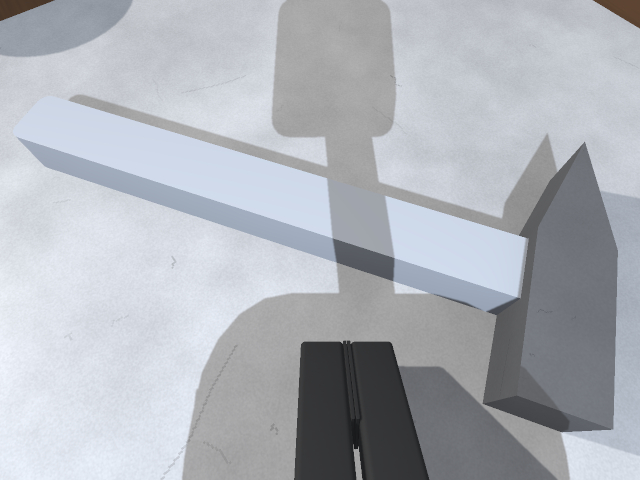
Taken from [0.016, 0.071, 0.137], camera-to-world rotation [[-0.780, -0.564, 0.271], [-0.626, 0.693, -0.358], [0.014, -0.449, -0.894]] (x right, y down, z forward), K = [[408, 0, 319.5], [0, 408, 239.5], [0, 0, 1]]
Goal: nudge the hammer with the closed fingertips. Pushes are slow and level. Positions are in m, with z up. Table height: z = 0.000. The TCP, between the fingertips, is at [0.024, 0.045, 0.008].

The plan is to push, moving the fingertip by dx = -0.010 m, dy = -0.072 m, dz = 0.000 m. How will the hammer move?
It slides, and turns clockwise by about 45° (seen from above).
